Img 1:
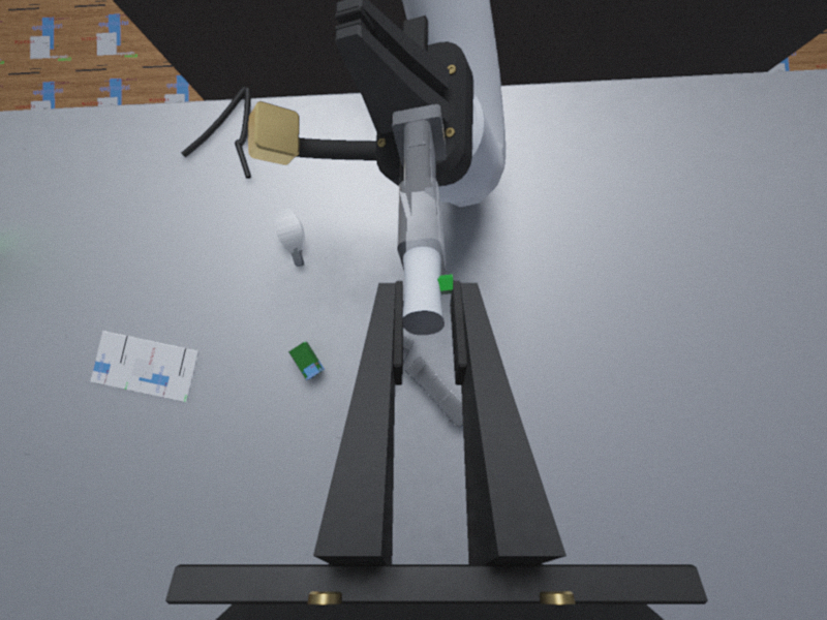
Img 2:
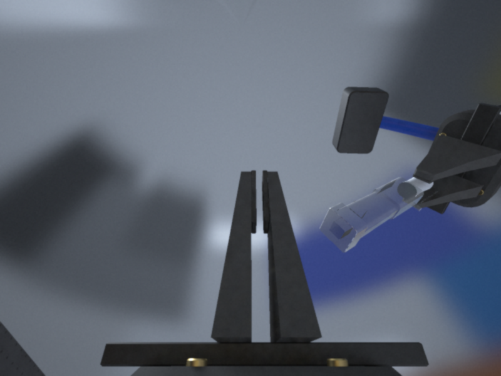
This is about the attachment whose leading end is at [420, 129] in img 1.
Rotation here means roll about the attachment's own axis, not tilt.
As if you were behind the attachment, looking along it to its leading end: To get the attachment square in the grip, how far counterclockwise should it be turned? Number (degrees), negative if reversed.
-11
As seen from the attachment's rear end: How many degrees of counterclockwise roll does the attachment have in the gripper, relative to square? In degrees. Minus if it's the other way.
11
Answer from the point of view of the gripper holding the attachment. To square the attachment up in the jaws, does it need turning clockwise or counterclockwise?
clockwise
